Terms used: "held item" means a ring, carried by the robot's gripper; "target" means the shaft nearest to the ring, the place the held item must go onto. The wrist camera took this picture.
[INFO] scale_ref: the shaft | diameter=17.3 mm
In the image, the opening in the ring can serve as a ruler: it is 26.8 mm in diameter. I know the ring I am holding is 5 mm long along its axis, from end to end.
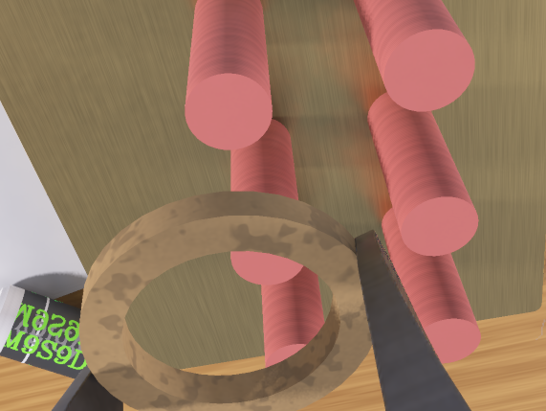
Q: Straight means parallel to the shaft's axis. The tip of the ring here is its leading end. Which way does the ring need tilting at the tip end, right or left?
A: Right

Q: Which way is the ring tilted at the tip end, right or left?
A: Left

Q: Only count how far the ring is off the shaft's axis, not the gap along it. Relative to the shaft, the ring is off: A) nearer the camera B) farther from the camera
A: A

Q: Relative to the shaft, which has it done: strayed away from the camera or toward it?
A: toward

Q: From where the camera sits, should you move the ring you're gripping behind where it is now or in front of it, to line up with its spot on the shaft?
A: Behind
